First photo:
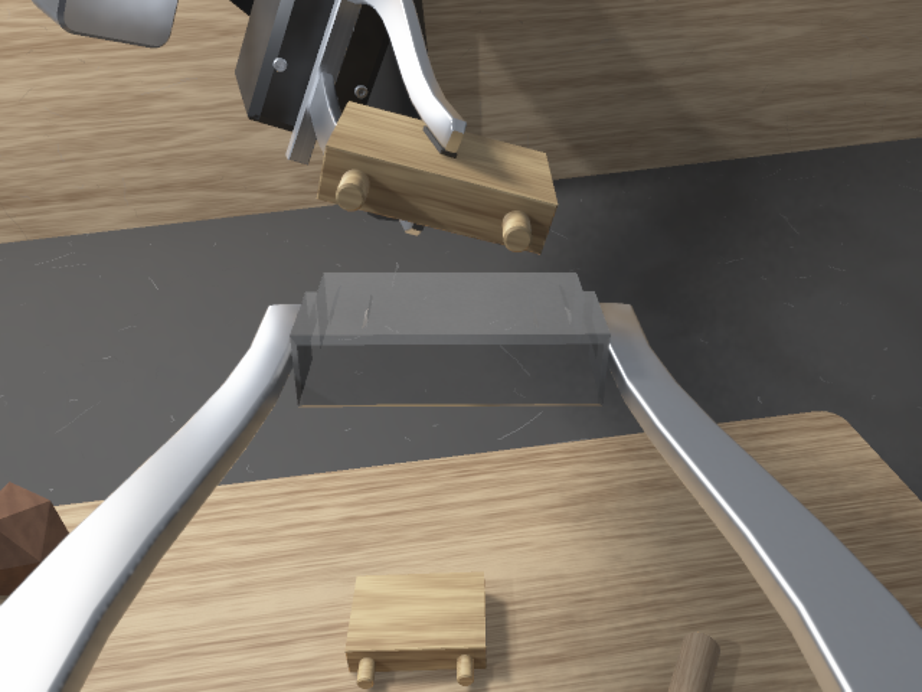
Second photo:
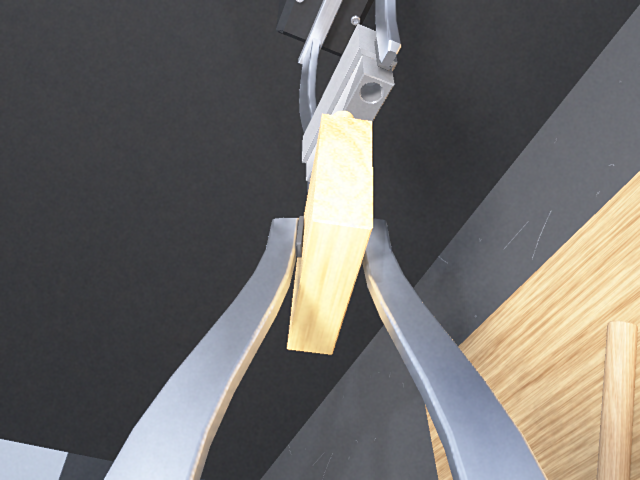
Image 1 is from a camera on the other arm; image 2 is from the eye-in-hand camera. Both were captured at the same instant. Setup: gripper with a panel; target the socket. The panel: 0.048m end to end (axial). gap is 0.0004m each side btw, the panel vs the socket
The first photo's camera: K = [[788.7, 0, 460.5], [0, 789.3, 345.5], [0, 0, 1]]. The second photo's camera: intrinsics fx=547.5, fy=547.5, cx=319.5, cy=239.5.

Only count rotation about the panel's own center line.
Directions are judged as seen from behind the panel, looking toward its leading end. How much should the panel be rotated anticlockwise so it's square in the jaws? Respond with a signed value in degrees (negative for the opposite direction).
9
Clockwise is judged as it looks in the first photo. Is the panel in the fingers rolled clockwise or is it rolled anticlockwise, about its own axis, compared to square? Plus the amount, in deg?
9 degrees anticlockwise
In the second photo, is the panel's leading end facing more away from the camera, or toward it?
Away
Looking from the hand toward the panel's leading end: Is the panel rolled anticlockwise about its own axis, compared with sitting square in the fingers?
No
